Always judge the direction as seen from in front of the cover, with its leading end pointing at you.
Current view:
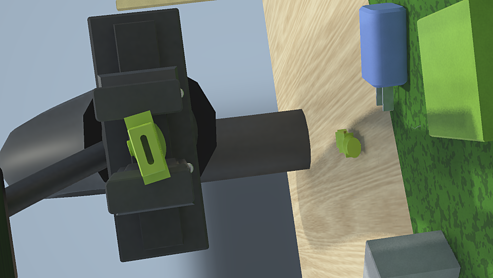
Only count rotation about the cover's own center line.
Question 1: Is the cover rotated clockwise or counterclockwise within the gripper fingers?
Counterclockwise
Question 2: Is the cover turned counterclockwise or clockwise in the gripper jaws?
Counterclockwise
